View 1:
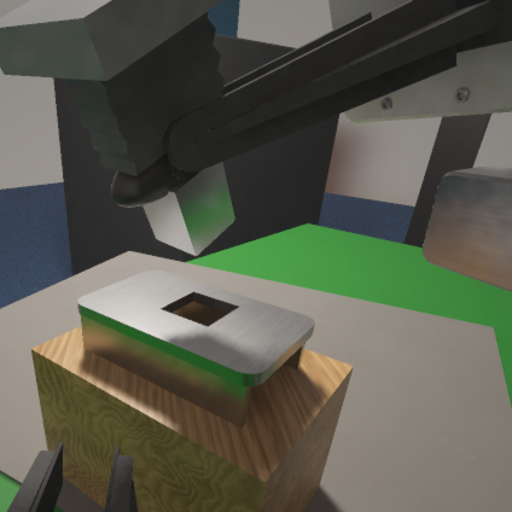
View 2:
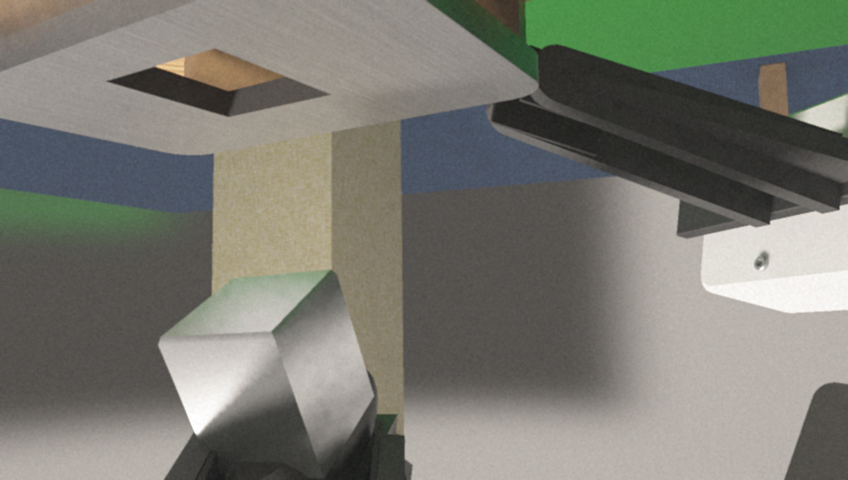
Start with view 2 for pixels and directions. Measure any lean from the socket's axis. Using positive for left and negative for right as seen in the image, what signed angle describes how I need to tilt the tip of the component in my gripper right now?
-19°
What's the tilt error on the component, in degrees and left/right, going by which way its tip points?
19° left
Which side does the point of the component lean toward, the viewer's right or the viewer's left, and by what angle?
The viewer's left, 19°
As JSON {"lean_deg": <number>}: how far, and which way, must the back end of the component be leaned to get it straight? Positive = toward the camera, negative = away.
{"lean_deg": 21}
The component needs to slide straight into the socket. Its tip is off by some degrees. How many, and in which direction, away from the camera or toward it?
21 degrees, toward the camera.
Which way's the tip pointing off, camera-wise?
Toward the camera.
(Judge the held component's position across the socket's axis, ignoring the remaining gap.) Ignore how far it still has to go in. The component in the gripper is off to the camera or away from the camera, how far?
Away from the camera, 5 mm.
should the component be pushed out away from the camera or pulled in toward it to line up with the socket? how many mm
pulled in toward the camera, 5 mm
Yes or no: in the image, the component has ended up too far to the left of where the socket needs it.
No
